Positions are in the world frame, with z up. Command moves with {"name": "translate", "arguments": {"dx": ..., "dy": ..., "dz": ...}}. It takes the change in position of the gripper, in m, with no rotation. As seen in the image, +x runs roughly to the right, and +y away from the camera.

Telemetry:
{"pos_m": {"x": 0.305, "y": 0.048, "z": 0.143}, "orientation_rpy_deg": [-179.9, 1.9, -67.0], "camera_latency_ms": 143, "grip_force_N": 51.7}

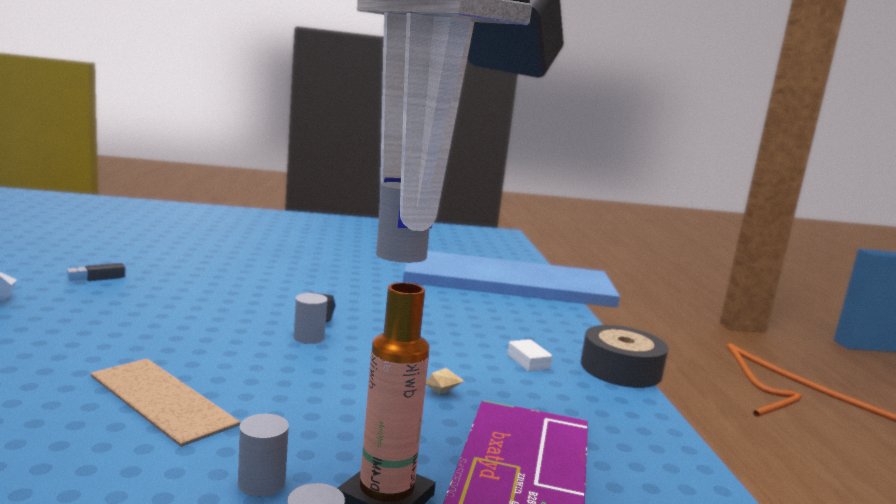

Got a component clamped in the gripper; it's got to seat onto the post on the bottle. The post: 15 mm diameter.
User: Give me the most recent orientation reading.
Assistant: [-179.9, 1.9, -67.0]
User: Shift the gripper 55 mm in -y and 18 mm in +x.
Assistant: {"name": "translate", "arguments": {"dx": 0.018, "dy": -0.055, "dz": 0.000}}
